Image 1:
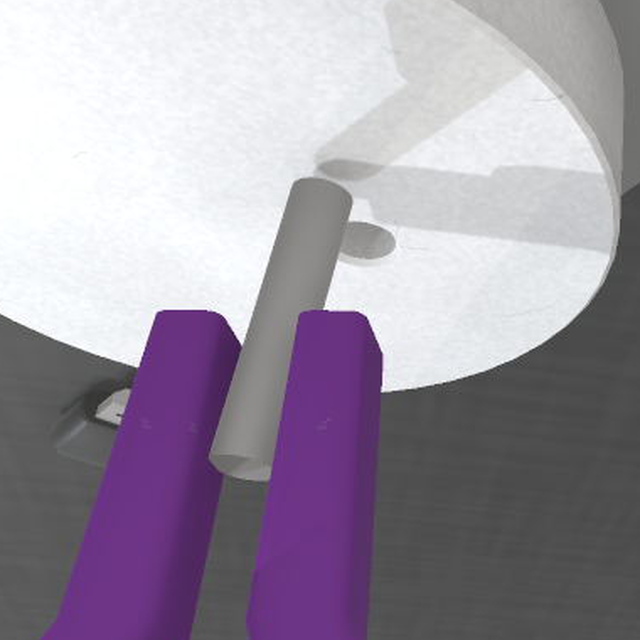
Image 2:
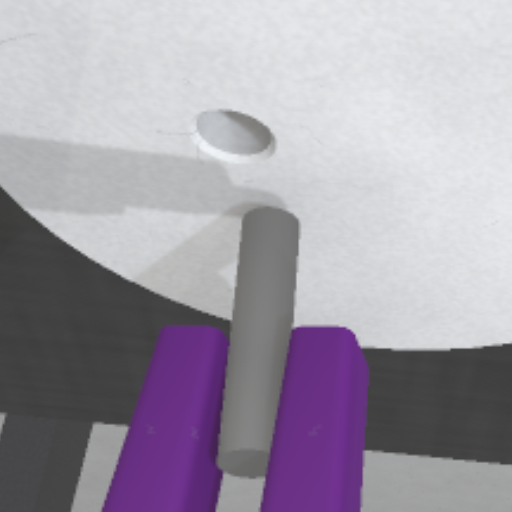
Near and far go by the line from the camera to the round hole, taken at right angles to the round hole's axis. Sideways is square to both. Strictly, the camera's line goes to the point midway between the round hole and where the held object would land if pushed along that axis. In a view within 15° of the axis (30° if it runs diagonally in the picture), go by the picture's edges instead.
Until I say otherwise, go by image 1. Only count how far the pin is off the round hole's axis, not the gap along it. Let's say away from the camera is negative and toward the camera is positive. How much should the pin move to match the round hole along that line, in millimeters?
-10.6 mm
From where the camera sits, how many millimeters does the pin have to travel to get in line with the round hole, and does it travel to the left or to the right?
4.5 mm, to the right
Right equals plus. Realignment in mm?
4.5 mm
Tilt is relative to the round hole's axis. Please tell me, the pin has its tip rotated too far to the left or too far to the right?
Too far to the right.
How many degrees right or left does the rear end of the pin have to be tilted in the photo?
5° right.
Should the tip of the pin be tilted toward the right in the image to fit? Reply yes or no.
no
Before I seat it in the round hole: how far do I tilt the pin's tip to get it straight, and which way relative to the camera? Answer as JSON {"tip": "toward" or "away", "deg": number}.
{"tip": "away", "deg": 5}
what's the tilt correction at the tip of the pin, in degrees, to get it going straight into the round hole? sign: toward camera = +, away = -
-5°
